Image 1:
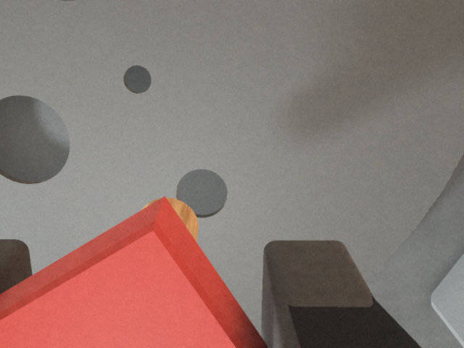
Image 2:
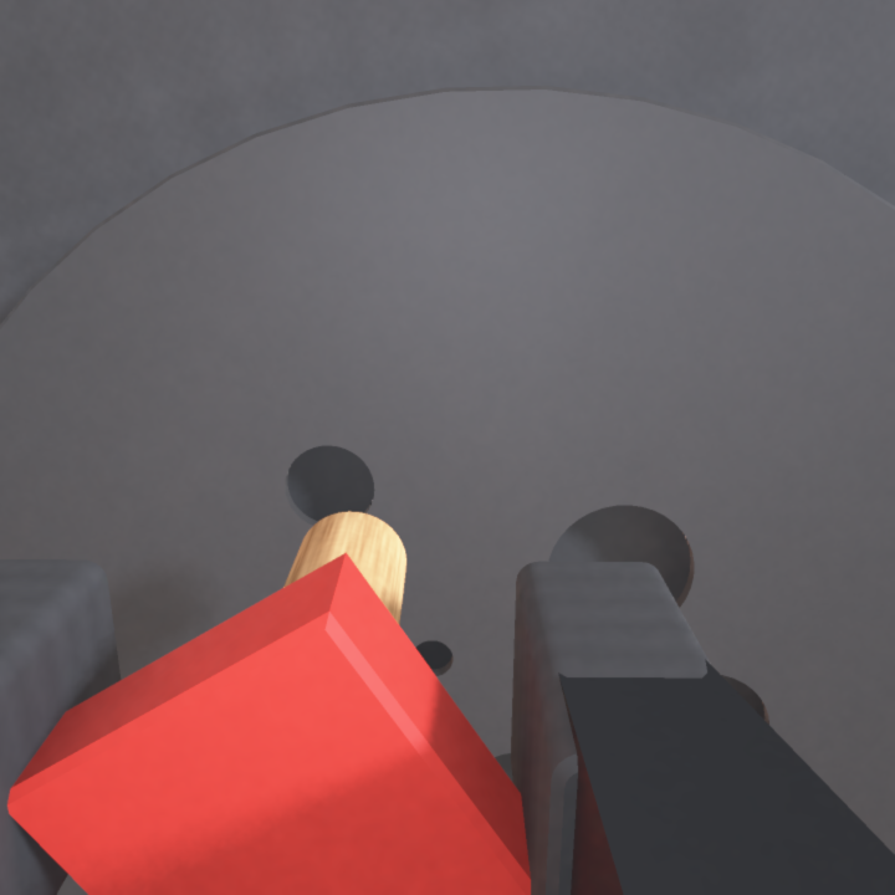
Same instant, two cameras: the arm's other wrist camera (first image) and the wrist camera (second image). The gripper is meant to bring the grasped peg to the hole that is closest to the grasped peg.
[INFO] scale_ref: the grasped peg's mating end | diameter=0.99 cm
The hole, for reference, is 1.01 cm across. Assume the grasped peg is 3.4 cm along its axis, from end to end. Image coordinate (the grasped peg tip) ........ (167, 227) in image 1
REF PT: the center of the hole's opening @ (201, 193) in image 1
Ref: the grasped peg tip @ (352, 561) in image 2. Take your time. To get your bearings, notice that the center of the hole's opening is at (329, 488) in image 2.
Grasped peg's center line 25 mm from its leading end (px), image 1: (140, 316)
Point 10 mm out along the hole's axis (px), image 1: (199, 212)
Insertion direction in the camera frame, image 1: [0.00, -0.29, 0.96]
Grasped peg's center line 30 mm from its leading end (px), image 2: (290, 803)
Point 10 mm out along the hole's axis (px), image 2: (315, 523)
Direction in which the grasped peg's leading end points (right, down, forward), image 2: [0.01, -0.32, 0.95]
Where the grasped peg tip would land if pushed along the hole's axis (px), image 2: (370, 492)
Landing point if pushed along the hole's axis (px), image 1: (178, 191)
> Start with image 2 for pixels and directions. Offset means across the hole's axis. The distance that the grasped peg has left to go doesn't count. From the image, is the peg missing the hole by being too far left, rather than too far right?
No
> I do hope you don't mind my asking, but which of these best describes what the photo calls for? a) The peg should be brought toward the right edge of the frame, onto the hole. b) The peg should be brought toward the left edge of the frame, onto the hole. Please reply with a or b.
b
